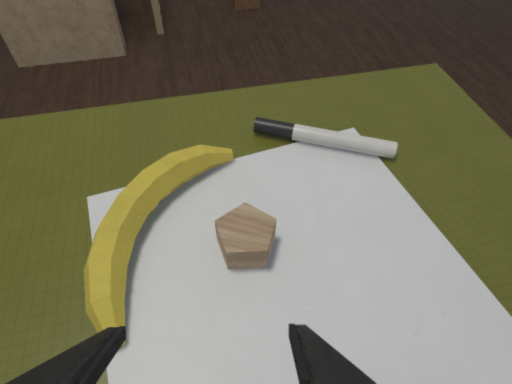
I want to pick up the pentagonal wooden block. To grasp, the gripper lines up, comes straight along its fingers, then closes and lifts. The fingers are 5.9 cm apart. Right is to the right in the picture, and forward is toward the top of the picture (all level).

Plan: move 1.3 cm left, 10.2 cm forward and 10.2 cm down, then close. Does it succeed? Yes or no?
No

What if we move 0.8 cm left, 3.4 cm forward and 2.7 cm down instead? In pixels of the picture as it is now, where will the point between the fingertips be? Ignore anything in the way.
(201, 279)

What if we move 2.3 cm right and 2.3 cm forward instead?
(268, 273)

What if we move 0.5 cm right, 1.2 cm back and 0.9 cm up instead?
(216, 357)

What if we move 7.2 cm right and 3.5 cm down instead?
(378, 359)
